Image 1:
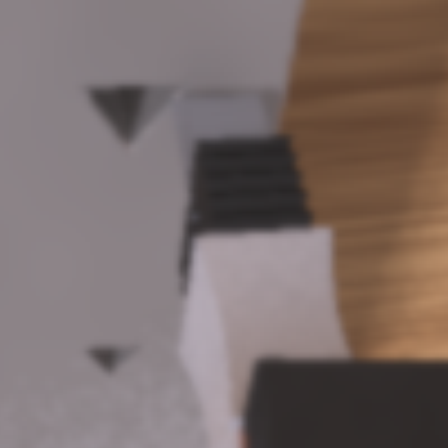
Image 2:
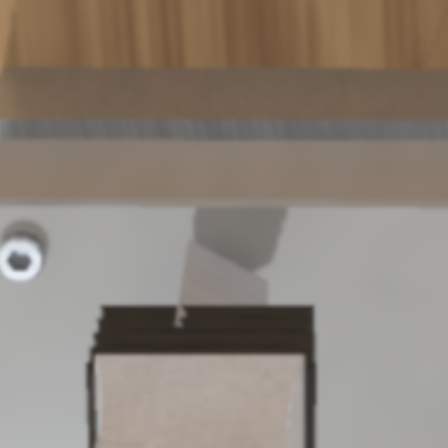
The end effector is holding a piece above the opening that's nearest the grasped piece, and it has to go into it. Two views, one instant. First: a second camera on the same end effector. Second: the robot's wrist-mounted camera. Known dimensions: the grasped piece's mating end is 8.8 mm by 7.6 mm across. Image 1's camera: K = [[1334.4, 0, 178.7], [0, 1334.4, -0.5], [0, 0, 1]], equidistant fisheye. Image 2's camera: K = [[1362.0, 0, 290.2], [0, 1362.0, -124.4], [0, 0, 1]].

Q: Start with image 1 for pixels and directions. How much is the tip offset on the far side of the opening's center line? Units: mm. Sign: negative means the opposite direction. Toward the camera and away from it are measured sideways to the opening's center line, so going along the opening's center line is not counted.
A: 1.6

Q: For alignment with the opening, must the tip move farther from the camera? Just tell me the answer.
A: no

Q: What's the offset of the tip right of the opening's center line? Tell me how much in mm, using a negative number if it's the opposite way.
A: 7.4
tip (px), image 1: [212, 113]
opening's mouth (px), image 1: [133, 109]
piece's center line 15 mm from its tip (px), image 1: [238, 231]
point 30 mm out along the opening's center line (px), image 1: [175, 364]
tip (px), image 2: [215, 279]
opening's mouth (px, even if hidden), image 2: [217, 345]
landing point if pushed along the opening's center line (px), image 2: [216, 274]
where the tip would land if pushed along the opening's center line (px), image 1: [210, 106]
